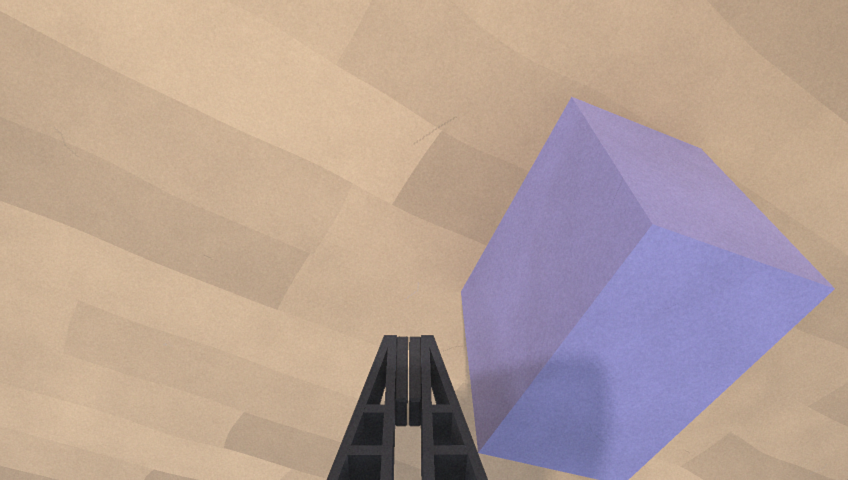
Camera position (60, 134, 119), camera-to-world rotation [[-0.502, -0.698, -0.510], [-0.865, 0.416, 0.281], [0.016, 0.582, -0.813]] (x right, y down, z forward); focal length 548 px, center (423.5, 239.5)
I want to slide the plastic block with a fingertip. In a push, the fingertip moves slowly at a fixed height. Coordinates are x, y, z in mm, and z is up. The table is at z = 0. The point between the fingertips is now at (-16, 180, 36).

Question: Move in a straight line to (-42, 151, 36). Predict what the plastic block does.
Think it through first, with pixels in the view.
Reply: The push goes from (408, 348) to (580, 371).
In the view, it goes mostly right.
The center of mass is at (597, 290). Projected to the push's height, it's at (610, 322).
The push's line passes below the center of mass.
Pushing right, below the center of mass, turns it counterclockwise.
Answer: It slides, and turns counterclockwise by about 40° (seen from above).

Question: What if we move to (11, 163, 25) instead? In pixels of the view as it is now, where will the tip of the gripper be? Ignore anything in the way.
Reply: (416, 197)
